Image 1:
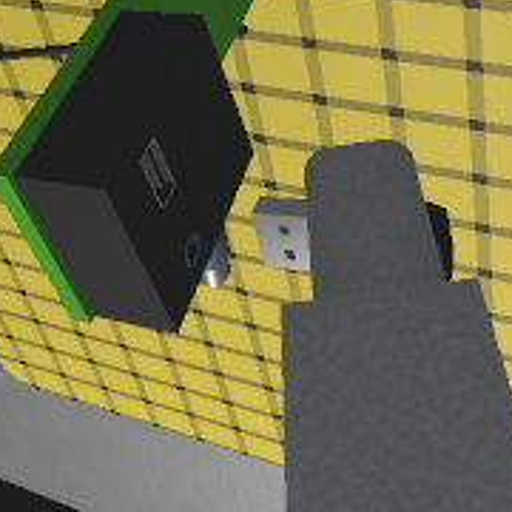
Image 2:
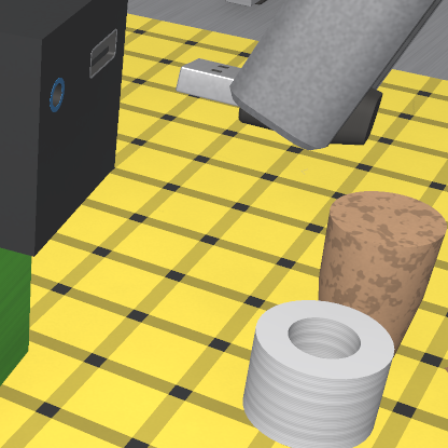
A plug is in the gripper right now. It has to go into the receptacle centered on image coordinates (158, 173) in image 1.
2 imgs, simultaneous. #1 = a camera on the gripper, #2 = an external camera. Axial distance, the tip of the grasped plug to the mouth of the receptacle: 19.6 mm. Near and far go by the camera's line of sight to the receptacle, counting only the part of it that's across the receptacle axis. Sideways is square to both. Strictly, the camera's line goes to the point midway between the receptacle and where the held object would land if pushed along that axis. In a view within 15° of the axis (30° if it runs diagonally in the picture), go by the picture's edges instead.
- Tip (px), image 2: (186, 74)
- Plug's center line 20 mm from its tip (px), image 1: (369, 240)
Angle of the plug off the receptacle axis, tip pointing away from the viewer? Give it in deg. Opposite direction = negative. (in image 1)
-1
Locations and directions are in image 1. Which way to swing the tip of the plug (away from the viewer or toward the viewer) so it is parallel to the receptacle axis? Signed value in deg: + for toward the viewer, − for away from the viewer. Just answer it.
-1
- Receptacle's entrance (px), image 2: (103, 53)
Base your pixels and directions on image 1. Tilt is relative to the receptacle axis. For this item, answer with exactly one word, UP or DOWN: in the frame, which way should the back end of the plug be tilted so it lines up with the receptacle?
DOWN
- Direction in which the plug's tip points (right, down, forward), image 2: [-0.89, -0.31, 0.34]
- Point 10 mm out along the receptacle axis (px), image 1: (205, 179)
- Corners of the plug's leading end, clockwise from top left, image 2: (180, 66), (197, 57), (192, 81), (174, 91)
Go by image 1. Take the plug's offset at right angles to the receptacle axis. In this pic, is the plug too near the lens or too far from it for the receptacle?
Too far
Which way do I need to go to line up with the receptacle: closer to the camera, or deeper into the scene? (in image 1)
Closer to the camera.
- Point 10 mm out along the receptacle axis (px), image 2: (152, 62)
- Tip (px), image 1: (261, 231)
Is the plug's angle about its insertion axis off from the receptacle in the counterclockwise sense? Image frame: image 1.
No.
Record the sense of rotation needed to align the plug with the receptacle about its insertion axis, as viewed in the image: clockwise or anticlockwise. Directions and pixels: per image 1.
anticlockwise
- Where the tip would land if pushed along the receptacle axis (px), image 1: (166, 216)
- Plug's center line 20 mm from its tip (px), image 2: (295, 100)
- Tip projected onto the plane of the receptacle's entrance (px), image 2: (86, 55)
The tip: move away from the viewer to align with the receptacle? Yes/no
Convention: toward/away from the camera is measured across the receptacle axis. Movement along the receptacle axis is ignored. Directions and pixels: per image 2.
Yes
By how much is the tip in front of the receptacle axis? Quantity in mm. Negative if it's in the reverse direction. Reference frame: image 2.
+9.3
